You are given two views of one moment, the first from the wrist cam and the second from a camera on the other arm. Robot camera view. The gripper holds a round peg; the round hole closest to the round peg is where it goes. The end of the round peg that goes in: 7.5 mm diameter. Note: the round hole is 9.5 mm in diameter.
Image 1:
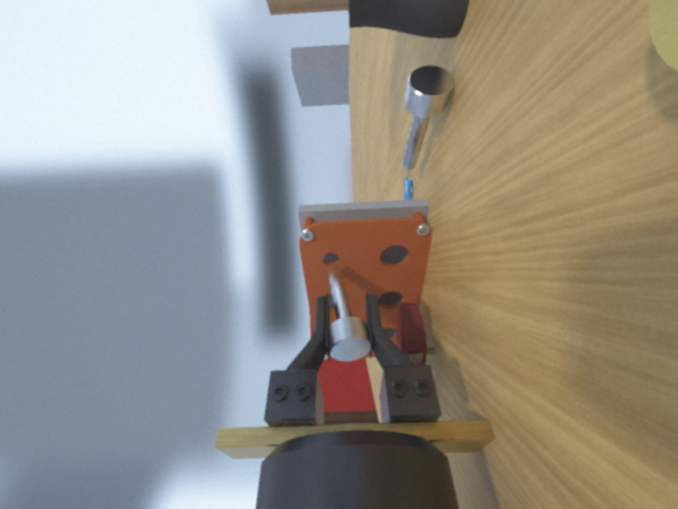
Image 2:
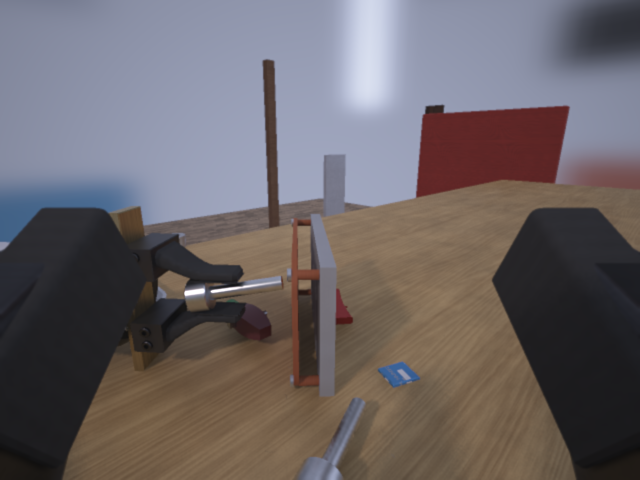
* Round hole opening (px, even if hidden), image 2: (292, 281)
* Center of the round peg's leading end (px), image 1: (334, 269)
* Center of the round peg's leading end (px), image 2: (282, 282)
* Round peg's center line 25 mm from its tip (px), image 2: (236, 289)
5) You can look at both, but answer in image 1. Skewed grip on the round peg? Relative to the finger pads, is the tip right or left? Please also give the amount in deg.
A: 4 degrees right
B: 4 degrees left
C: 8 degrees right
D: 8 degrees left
D
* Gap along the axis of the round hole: 5.5 mm
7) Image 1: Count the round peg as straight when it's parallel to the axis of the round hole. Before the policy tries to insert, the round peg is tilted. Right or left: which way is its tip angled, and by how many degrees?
Left, 9 degrees
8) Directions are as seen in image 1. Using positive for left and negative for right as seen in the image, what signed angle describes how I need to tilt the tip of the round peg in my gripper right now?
-9°
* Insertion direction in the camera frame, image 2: [1.00, -0.01, 0.06]
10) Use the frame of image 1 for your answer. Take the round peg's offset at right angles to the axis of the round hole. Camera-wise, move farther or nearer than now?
Nearer
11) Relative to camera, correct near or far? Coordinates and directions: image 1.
Near
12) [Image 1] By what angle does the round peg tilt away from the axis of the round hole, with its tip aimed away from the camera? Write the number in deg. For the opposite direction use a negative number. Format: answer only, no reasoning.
-1
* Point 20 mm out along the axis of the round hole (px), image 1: (330, 284)
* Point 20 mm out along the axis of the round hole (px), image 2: (254, 282)
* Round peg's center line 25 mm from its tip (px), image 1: (341, 304)
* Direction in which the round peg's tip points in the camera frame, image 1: [-0.16, -0.63, 0.76]
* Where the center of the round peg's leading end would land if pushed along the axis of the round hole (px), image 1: (334, 263)
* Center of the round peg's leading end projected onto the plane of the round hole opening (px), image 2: (292, 282)
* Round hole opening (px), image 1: (330, 259)
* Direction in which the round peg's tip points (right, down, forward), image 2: [0.99, -0.15, -0.01]
